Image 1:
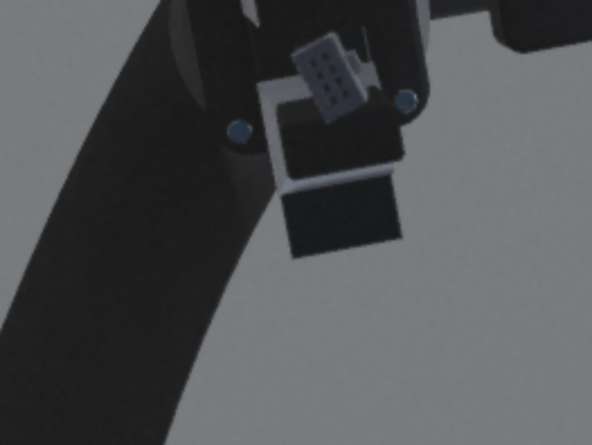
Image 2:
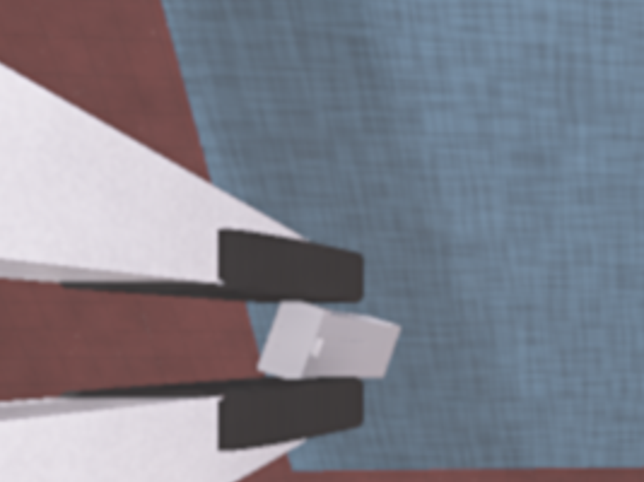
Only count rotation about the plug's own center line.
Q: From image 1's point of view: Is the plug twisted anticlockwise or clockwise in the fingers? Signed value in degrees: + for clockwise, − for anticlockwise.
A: -17.8
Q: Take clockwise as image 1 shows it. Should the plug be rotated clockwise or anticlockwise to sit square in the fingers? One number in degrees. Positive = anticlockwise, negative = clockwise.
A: -17.8
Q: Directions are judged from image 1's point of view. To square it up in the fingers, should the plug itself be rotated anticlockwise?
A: No
